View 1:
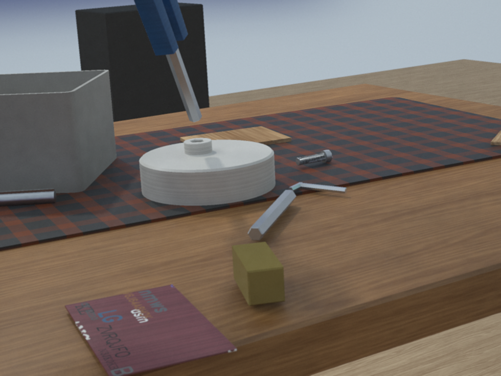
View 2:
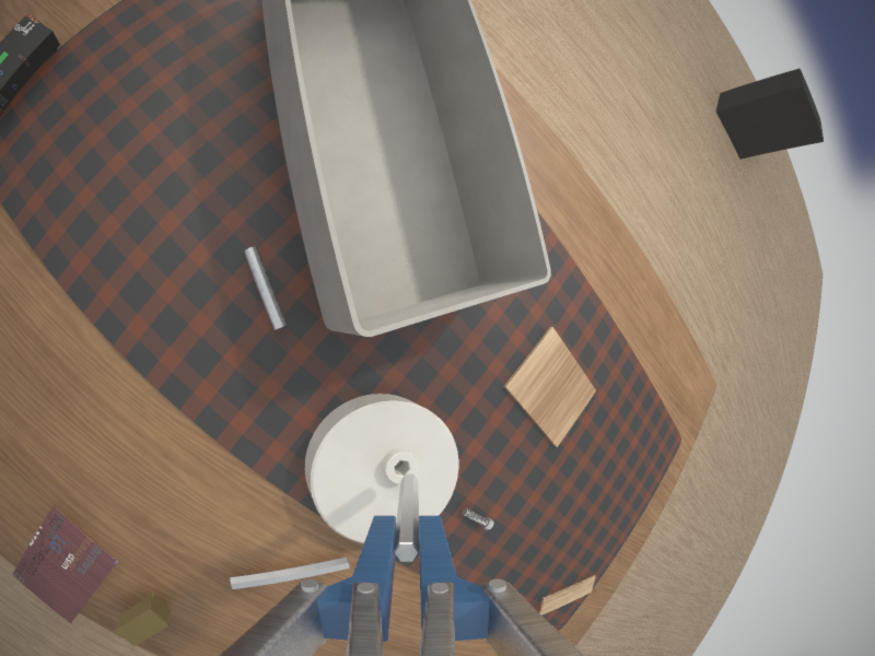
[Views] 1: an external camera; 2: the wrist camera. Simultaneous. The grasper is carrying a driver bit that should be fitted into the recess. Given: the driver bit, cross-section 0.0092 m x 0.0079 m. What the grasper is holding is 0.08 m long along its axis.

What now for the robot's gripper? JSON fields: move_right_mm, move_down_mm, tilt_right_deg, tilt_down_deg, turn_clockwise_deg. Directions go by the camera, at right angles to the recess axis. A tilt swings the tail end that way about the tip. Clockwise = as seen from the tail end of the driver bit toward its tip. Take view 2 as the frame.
{"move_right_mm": 2.1, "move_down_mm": -0.8, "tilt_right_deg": 23, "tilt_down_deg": 5, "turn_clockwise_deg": 17}
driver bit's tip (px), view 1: (196, 119)
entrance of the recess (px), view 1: (197, 140)
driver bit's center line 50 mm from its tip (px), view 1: (173, 56)
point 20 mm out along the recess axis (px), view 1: (195, 112)
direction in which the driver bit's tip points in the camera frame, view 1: [0.26, 0.79, 0.56]
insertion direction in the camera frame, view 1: [0.05, 0.97, 0.26]
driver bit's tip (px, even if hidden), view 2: (409, 480)
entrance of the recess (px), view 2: (402, 468)
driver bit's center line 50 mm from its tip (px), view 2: (407, 518)
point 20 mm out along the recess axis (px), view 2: (416, 481)
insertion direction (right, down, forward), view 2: [-0.44, -0.03, 0.90]
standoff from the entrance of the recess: 0.0158 m
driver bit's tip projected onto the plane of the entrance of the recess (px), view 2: (398, 470)
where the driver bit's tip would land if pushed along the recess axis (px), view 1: (197, 141)
